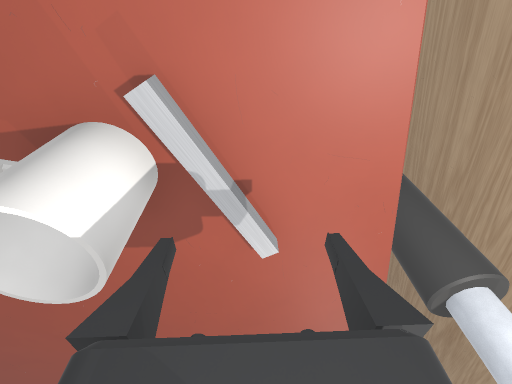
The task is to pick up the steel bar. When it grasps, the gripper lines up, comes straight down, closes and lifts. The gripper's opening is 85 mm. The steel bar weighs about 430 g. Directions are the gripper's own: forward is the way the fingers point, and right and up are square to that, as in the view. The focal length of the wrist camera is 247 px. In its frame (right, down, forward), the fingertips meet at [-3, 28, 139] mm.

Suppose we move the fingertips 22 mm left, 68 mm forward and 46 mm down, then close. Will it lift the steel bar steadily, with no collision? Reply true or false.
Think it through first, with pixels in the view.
Open fingertips: [177, 221] and [273, 219]
Their height above the table: 10 mm
Way in: clear.
The fingers overlap it by 8 mm from their tips.
Width at the pads: 22 mm
Once gripped, the pads press on it about 20° from head-on.
Weight: about 430 g
Center of mass: [219, 185], 42 mm horizontally from the middle of where it's gripped
That's more twist than the pads can resist.
Answer: false

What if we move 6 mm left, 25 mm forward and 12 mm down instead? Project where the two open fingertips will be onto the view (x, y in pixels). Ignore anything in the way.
[177, 227] and [303, 224]

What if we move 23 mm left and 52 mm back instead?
[84, 348] and [304, 339]
